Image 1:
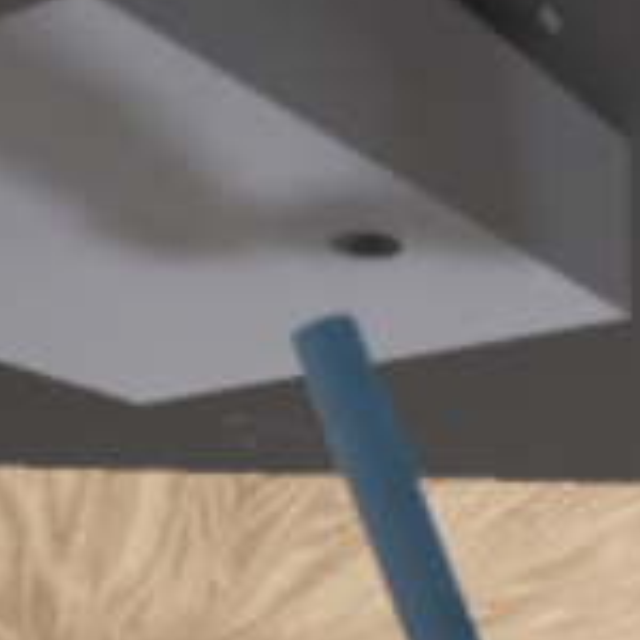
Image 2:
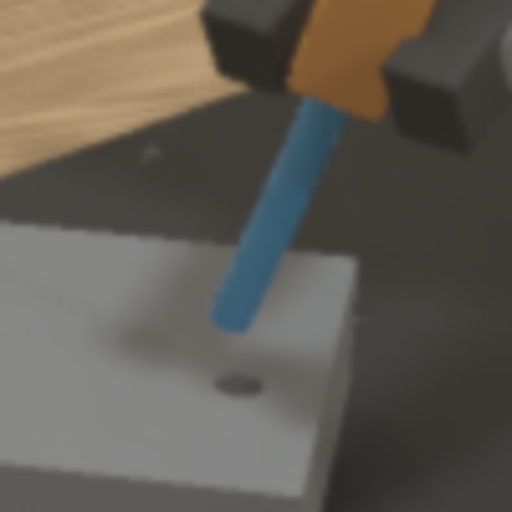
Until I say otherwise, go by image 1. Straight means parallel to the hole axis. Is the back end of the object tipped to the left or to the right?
right
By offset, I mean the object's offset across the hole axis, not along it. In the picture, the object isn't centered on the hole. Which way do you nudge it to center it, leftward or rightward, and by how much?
Rightward, 3.0 mm
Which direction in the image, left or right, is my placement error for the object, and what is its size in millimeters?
Left, 3.0 mm
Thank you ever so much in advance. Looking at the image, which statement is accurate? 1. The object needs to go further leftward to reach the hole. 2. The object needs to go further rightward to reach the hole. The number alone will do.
2
